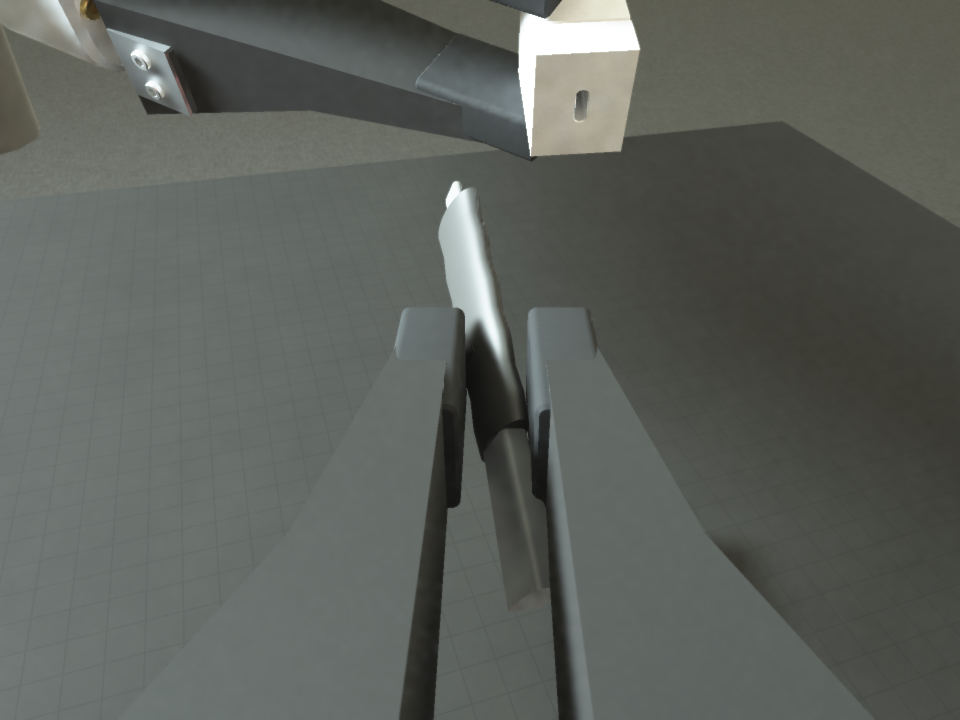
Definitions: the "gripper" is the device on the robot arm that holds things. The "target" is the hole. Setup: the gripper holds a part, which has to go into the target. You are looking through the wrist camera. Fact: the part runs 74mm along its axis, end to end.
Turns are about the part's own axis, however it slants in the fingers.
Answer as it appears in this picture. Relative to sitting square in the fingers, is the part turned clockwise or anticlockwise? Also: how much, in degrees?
Clockwise, 22 deg
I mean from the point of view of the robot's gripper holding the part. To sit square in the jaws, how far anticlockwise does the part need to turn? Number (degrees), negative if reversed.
22
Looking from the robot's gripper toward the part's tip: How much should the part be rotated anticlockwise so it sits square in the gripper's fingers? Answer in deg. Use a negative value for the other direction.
22
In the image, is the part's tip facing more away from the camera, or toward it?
Away
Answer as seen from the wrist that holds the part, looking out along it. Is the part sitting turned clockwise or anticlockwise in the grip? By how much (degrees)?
Clockwise, 22 deg
